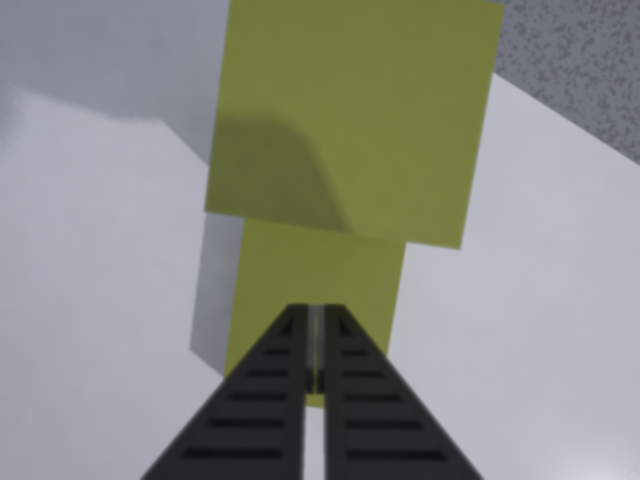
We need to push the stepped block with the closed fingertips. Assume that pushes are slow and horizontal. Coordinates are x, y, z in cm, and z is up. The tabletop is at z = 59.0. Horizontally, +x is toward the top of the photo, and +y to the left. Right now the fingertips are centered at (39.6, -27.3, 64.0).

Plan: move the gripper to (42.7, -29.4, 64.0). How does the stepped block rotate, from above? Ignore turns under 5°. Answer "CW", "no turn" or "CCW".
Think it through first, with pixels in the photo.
The push goes from (316, 317) to (400, 195).
In the photo, it goes mostly up.
The center of mass is at (335, 173). Projected to the push's height, it's at (340, 167).
The push's line passes right of the center of mass.
Pushing up, right of the center of mass, turns it counterclockwise.
Answer: CCW

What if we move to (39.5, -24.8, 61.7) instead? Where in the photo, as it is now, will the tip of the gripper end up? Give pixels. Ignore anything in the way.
(236, 298)

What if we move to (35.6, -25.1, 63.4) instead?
(240, 450)
